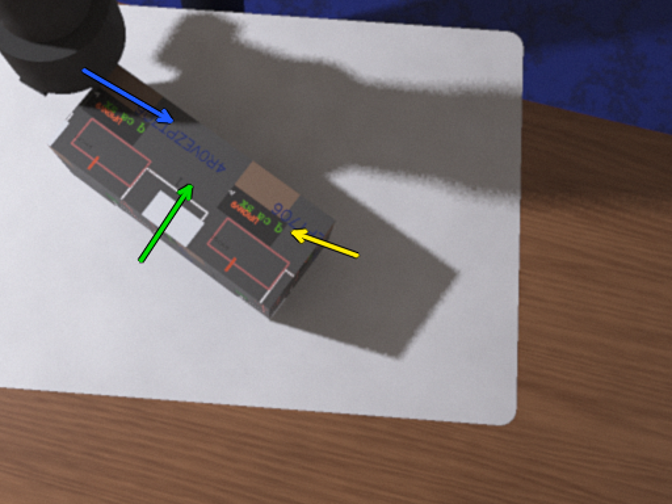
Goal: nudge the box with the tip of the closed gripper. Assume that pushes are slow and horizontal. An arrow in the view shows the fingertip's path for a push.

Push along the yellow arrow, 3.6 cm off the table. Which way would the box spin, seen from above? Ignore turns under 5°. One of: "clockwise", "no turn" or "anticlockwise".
no turn
